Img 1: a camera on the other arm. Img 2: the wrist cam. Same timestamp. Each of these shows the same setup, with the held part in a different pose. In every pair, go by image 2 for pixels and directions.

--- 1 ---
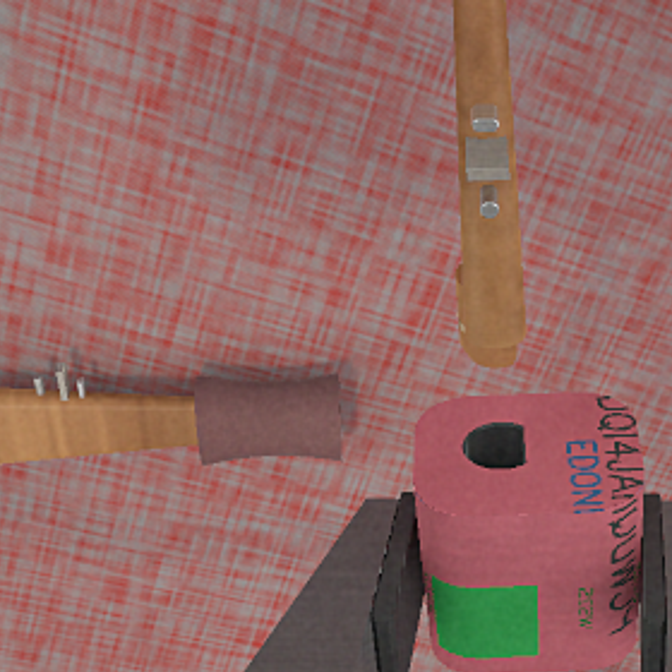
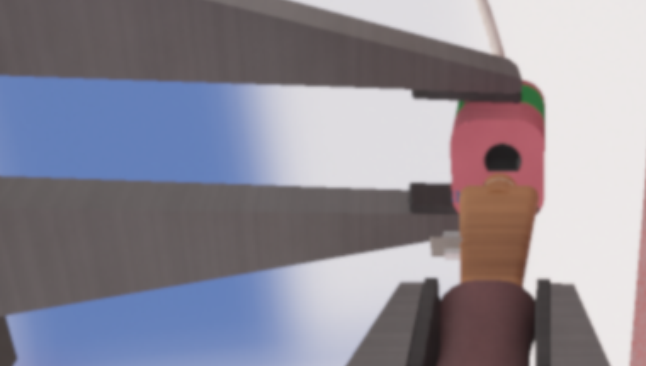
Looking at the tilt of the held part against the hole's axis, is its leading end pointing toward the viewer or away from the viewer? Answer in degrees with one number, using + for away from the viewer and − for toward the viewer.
0
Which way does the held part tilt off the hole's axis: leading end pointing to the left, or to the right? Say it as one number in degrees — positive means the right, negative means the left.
0
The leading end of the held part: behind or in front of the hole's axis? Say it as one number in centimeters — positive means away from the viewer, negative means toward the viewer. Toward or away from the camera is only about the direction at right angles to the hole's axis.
0.0
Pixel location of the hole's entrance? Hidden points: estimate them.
[502, 161]
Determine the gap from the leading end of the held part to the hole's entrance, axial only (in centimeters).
1.1 cm

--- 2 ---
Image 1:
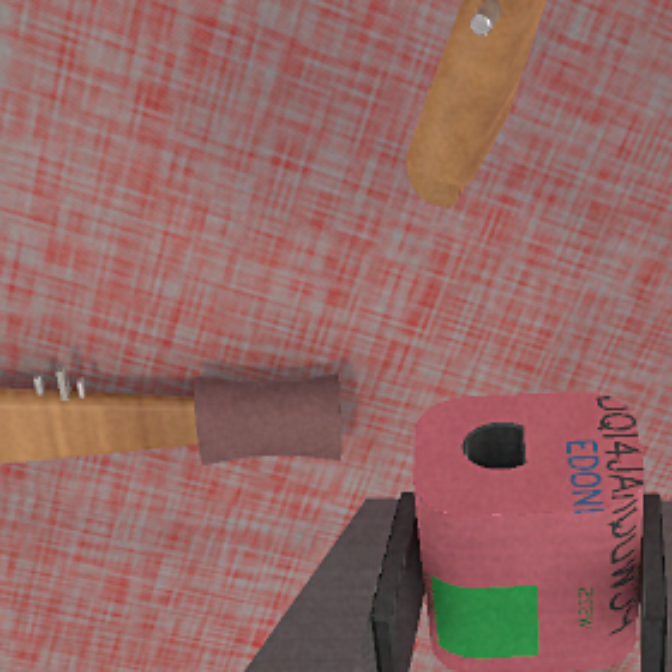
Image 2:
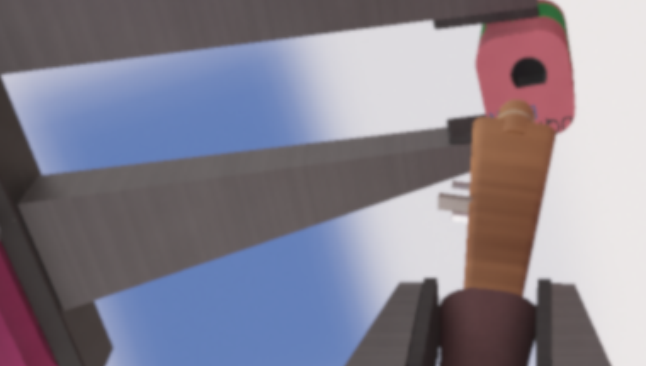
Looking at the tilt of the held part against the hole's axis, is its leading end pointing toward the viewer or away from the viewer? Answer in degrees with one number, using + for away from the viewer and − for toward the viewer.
-22
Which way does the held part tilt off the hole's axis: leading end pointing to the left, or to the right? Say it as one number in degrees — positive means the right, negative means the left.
3
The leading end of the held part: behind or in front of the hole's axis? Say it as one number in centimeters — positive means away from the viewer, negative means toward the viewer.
-0.4
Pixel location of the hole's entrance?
[528, 75]
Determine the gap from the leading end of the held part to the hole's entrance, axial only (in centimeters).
2.8 cm

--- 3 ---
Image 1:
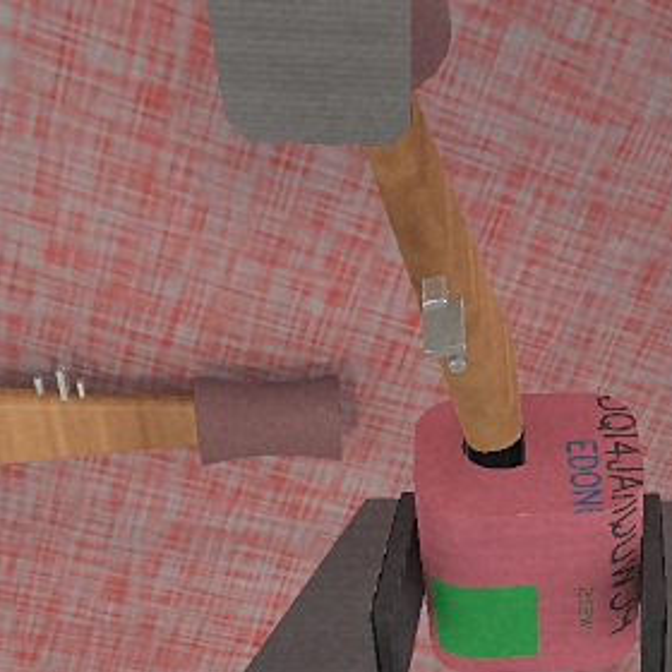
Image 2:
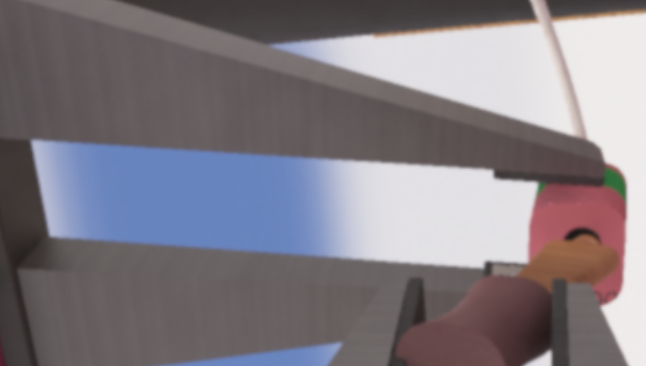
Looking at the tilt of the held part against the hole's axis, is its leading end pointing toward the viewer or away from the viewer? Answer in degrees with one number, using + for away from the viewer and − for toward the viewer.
11
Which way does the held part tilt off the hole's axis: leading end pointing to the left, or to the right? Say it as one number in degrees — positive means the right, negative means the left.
14
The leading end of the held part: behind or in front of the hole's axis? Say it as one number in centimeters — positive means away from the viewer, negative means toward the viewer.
0.0
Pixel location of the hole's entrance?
[582, 244]
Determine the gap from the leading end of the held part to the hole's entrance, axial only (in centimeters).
0.2 cm

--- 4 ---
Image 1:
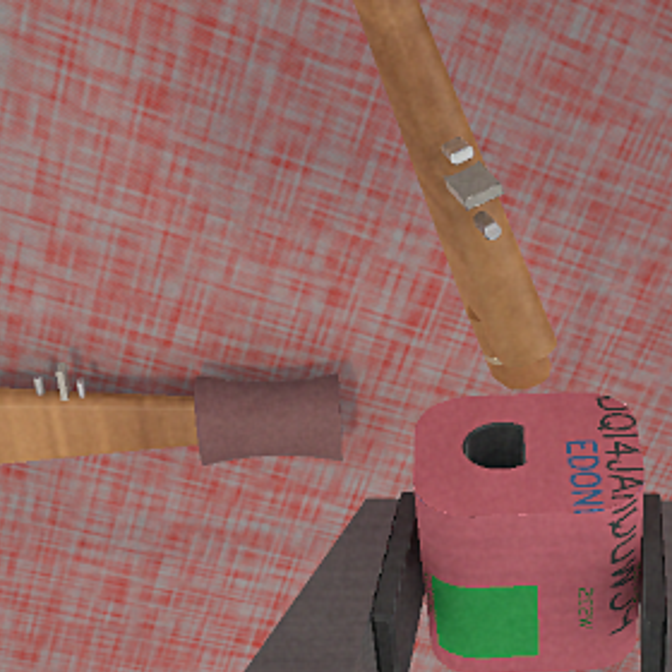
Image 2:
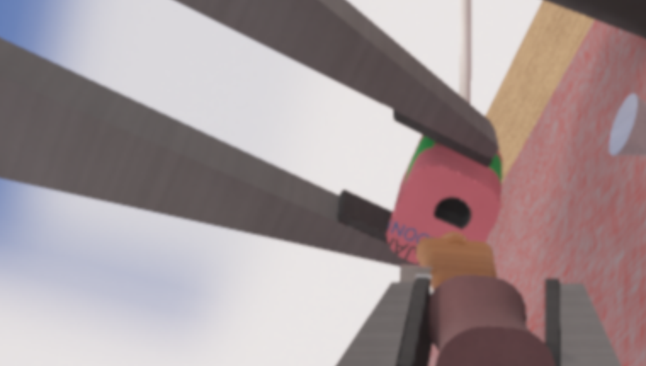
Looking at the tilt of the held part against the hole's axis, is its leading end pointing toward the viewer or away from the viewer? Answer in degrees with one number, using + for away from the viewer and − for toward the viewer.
15
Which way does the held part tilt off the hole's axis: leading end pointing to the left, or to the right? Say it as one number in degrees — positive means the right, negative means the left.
-6
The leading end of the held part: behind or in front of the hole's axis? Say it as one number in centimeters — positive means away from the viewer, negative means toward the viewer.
0.3
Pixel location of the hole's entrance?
[452, 214]
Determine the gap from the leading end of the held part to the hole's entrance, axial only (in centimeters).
0.7 cm

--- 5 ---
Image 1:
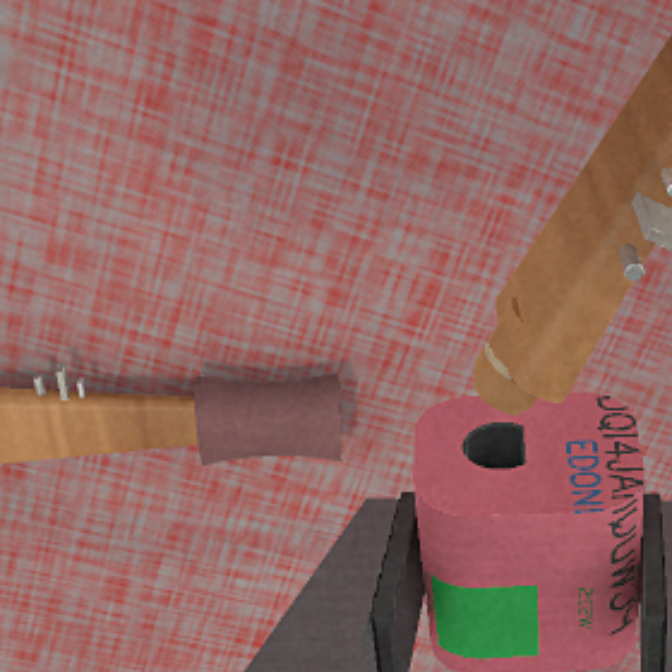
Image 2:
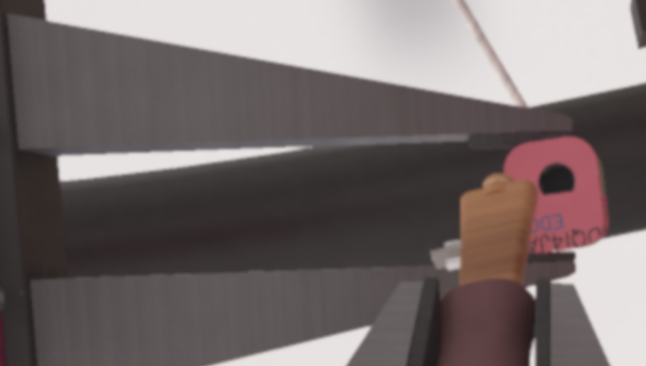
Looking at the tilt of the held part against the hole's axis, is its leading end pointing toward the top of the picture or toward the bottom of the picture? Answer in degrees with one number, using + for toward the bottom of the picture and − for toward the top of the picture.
-29
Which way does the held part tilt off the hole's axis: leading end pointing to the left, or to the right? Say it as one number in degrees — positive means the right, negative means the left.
-6
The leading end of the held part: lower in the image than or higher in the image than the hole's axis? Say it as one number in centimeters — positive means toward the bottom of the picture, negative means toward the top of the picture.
0.1
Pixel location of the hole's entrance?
[556, 181]
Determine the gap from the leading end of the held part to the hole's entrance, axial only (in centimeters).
1.3 cm
